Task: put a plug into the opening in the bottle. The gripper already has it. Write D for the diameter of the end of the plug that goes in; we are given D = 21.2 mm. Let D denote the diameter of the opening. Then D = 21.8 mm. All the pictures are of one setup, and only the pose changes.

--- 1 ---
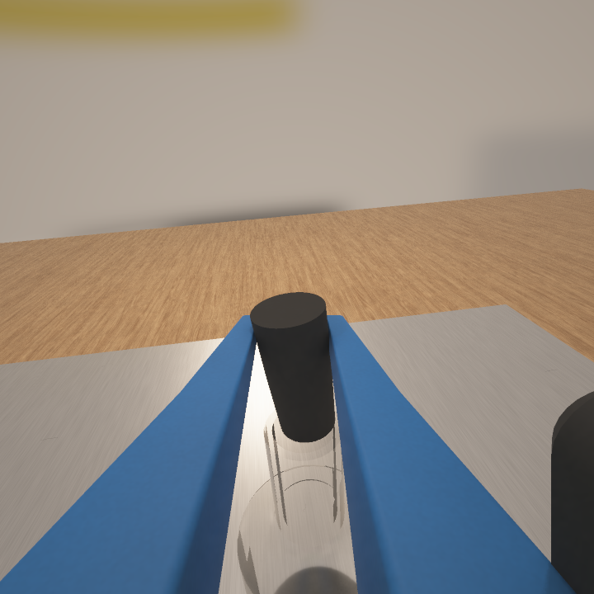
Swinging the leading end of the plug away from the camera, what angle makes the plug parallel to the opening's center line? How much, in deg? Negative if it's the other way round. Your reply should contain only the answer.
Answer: 0

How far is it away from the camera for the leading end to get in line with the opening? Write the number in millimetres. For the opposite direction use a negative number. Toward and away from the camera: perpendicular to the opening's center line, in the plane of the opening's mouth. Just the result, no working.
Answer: 0

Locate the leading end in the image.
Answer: (307, 420)

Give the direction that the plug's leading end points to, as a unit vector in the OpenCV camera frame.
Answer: [0.15, 0.90, 0.42]

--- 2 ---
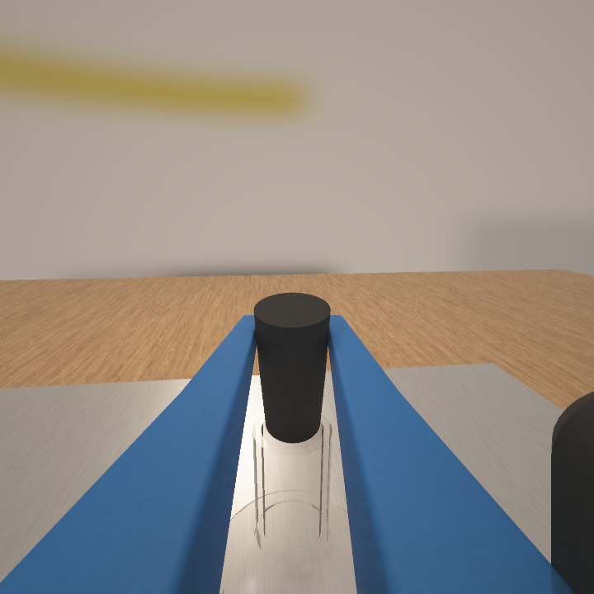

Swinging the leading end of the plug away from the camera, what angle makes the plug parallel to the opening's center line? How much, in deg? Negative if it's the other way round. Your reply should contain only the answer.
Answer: -10

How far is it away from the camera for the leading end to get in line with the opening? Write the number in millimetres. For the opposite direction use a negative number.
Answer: 0

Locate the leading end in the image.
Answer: (292, 421)

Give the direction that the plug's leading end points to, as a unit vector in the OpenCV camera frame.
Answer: [0.00, 0.91, 0.42]

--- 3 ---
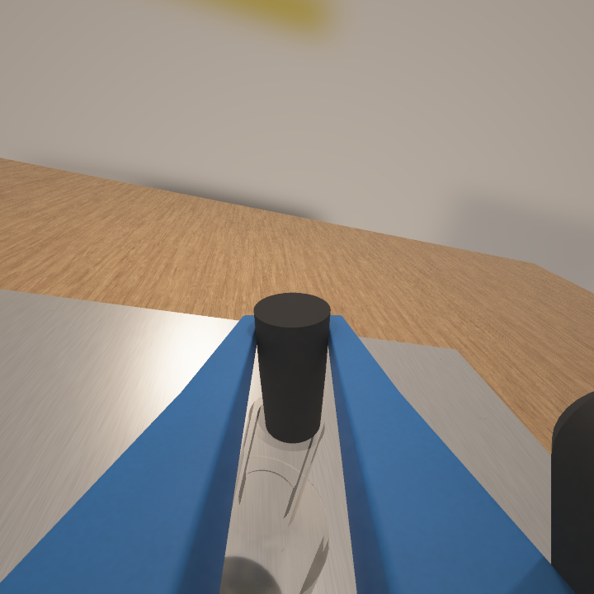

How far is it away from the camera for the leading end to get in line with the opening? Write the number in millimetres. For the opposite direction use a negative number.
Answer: 3

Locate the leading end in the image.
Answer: (292, 421)

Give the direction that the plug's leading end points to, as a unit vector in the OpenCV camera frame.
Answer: [0.00, 0.91, 0.42]

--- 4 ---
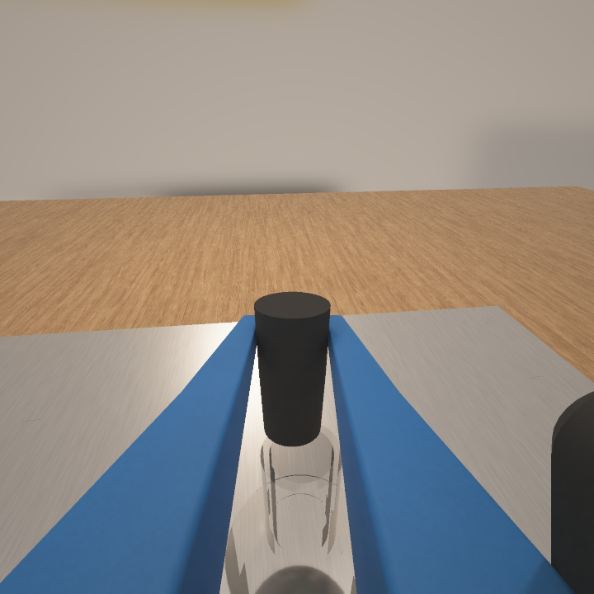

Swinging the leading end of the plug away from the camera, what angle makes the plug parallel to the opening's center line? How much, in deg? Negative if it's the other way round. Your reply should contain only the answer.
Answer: 9

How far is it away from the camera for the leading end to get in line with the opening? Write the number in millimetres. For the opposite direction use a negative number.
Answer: -4

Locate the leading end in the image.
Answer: (292, 426)

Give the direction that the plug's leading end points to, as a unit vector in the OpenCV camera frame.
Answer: [0.00, 0.94, 0.33]

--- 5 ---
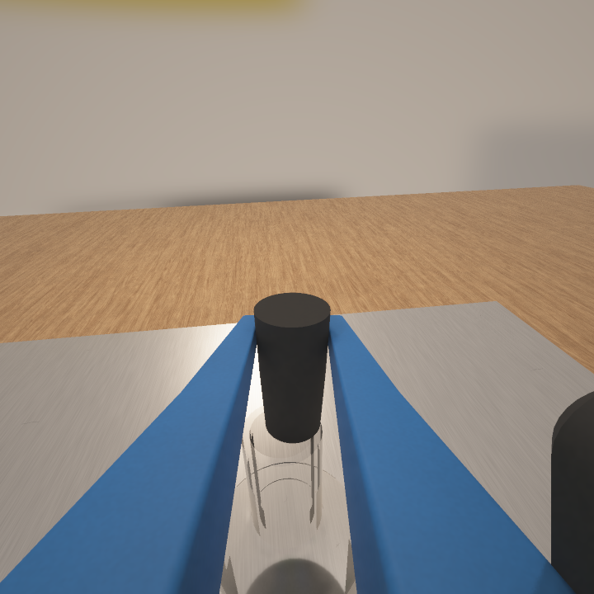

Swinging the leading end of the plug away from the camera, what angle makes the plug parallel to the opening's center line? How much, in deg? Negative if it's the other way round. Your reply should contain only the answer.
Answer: 2

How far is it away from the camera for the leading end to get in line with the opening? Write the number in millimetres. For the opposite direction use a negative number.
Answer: -3

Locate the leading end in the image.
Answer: (292, 421)

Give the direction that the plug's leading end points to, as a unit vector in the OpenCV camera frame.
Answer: [0.00, 0.91, 0.42]

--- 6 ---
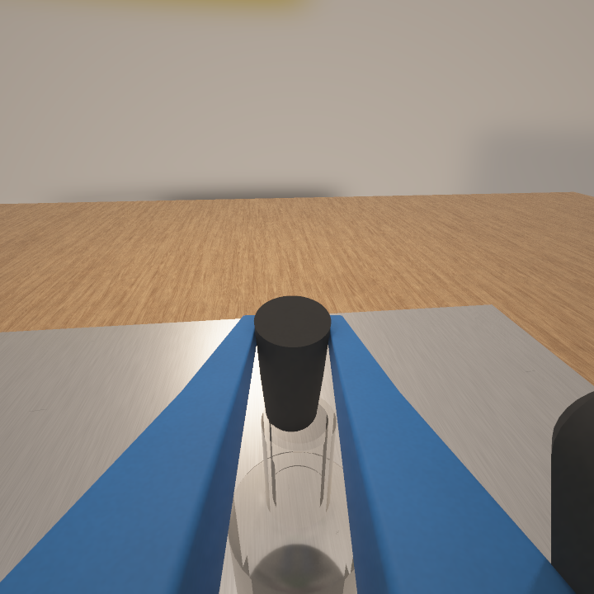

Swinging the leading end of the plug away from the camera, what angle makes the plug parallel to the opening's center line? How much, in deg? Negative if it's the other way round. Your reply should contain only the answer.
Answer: -10

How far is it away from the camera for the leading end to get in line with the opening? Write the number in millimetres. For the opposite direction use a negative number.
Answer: -2

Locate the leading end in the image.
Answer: (291, 408)

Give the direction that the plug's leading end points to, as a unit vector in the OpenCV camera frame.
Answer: [-0.02, 0.79, 0.62]
